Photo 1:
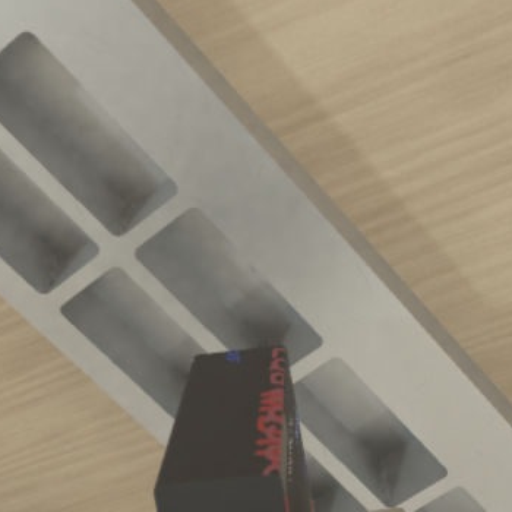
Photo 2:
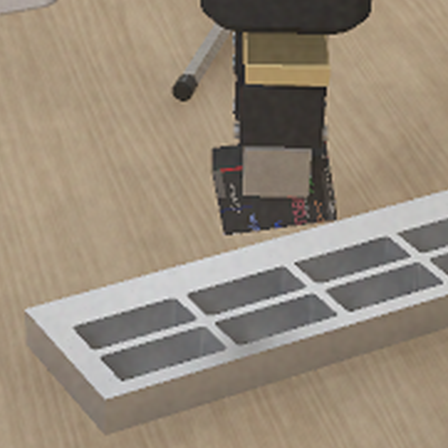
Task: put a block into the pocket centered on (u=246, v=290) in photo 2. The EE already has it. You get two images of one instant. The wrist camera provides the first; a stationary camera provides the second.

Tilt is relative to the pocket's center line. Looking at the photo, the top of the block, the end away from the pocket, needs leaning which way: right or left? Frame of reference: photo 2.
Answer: right
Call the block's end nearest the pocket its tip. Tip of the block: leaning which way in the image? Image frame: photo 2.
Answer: Right
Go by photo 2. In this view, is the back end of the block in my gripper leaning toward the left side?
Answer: Yes
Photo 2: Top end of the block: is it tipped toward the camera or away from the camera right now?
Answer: toward
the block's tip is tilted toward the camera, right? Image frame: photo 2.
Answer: no
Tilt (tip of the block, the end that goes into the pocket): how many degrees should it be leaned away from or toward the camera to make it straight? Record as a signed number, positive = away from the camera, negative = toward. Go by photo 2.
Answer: -3°
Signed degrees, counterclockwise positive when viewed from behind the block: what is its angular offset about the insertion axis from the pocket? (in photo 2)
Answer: -30
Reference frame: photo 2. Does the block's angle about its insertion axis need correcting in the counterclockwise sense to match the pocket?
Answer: Yes.
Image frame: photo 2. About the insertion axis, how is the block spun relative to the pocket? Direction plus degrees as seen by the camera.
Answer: CW 30°
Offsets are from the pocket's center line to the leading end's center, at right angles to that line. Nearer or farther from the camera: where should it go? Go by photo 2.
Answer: nearer
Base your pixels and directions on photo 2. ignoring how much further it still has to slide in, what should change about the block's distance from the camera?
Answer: make it closer
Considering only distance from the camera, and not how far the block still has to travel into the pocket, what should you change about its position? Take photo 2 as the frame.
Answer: Move it closer to the camera
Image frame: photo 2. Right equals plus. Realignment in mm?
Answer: -9.2 mm
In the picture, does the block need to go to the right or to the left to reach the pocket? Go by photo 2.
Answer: It needs to go to the left.
